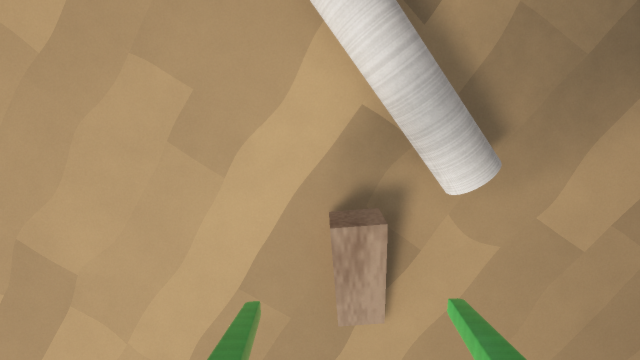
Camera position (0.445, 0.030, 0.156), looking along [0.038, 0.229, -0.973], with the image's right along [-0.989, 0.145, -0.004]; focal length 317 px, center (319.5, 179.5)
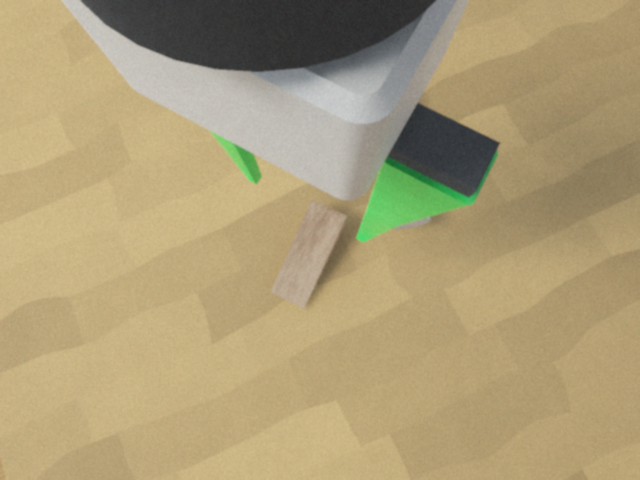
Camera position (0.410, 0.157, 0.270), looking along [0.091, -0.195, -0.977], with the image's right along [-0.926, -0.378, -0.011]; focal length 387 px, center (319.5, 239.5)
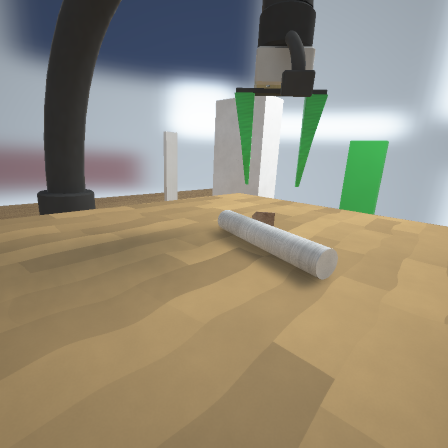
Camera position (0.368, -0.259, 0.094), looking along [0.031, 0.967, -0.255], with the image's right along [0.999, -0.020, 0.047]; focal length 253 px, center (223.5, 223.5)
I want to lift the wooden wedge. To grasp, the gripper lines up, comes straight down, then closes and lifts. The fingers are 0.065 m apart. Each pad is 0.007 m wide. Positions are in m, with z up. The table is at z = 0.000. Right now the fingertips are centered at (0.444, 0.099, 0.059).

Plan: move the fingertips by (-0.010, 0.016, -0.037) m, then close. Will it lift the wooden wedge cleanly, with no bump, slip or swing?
No

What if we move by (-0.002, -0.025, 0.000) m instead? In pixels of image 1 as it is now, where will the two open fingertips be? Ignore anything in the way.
(252, 241) and (450, 238)

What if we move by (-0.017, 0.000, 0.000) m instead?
(308, 301) and (496, 299)

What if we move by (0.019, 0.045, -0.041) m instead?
(255, 339) and (382, 338)

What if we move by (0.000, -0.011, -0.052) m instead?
(276, 223) and (406, 221)
